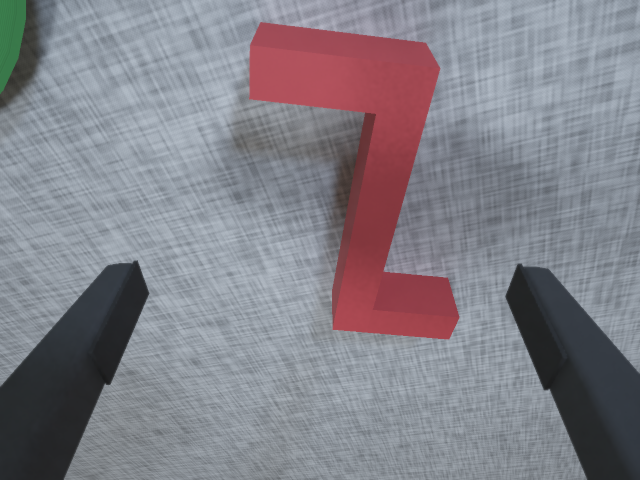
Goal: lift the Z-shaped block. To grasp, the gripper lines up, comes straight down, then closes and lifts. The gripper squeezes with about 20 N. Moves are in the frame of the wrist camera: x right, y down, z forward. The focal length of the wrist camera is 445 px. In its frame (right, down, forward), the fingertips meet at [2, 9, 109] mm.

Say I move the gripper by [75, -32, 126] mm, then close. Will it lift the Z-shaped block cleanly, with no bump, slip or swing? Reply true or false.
false
